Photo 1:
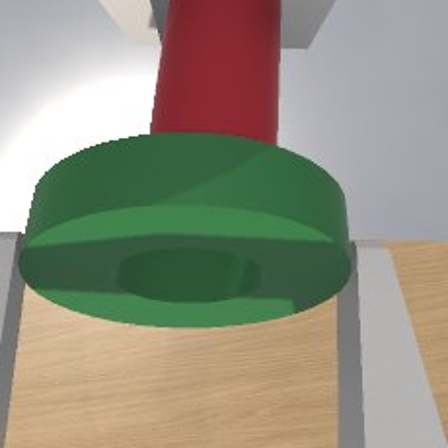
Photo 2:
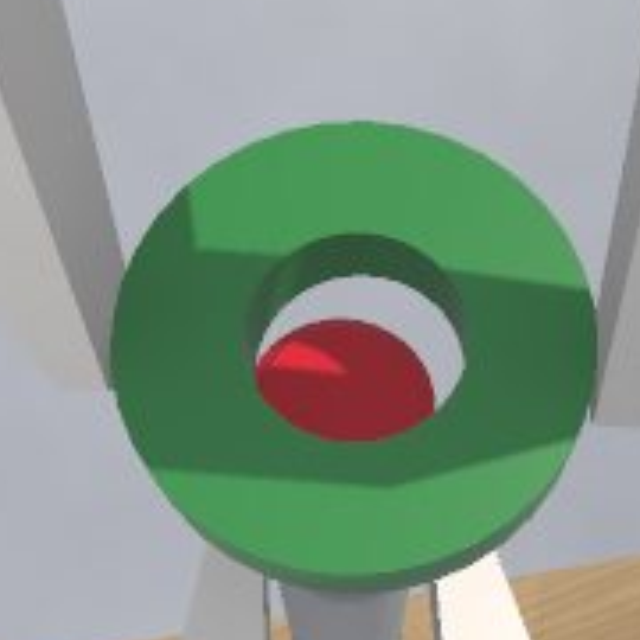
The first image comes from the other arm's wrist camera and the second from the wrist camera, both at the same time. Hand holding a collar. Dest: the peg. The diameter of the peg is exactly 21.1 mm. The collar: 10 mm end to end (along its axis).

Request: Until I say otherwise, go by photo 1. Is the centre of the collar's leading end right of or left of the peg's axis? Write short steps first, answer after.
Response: Leading end at (193, 212), peg at (210, 172)
Gap along the axis ≈ 6.6 mm
Pushed straight on, it lands at (197, 173)
Its miss has a component of 13.4 px left
Scale that way ≈ 6.31 px/mm
Offset = 13.4 / 6.31 = 2.1 mm
Answer: left

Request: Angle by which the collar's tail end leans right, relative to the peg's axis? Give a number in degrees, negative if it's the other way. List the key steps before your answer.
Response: Leading end at (193, 212)
10 mm back along its center line: (189, 276)
If it were straight, that would be at (186, 277)
The difference has a component of 2.8 px right
At about 6.93 px/mm, that's 2.8 / 6.93 = 0.4 mm
Its tail end leans asin(0.4 / 10) = 2° that way, so its leading end points left
Answer: 2

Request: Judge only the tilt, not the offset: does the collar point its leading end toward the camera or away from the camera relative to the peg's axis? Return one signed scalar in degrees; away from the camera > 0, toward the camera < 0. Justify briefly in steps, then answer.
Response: If it were straight, the collar would be seen about 67° from end-on
It's seen about 65° from end-on
Its tail end leans 67 - 65 = 2° toward the camera, so its leading end points away from the camera
Answer: 2

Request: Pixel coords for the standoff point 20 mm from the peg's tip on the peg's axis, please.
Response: (199, 300)

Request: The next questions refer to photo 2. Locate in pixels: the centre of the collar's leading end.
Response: (360, 371)

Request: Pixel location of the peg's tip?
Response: (340, 398)

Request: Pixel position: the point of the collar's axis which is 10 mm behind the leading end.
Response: (356, 335)

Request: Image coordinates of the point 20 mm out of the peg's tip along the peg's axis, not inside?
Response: (338, 320)

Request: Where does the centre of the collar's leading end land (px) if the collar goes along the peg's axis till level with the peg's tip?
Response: (360, 394)
